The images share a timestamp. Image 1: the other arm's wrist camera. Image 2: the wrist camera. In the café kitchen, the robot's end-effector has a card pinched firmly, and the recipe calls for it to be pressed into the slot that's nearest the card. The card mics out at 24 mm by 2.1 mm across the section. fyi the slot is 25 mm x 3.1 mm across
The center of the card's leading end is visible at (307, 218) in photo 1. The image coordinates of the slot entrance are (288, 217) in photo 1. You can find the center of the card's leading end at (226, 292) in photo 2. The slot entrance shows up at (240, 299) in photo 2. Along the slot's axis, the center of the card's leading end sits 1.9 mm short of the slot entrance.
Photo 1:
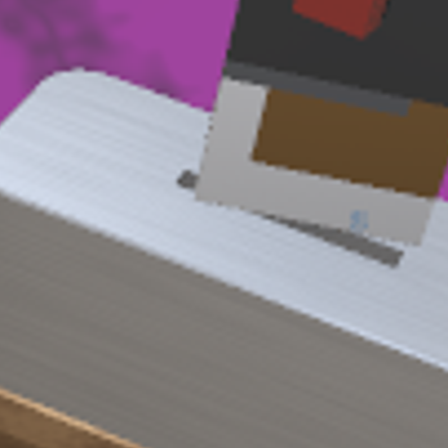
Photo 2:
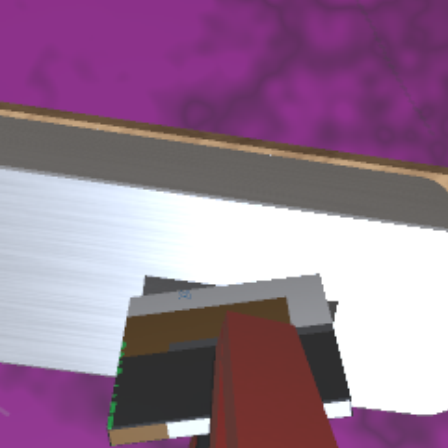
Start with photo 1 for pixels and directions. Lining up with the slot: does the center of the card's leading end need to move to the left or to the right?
left
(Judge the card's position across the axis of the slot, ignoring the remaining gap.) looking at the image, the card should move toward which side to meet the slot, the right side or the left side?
the left side
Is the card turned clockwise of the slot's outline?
No.
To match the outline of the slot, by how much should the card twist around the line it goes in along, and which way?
Clockwise, 16°.
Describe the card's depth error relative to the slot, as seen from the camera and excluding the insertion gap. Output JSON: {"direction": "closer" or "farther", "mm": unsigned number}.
{"direction": "closer", "mm": 1.8}
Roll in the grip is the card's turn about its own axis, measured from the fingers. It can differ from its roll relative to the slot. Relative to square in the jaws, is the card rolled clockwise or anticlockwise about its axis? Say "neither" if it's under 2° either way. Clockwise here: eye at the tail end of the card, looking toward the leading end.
anticlockwise
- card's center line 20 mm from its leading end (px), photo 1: (355, 52)
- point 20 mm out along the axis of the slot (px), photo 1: (331, 57)
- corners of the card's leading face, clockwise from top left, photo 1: (194, 189), (418, 235), (419, 247), (193, 200)
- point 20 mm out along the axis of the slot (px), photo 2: (246, 367)
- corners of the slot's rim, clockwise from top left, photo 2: (144, 275), (338, 301), (333, 323), (141, 298)
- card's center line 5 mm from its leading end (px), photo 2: (226, 308)
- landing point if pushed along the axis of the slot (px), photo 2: (225, 286)
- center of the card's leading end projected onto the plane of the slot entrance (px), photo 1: (303, 232)
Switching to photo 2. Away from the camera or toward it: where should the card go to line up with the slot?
Away from it
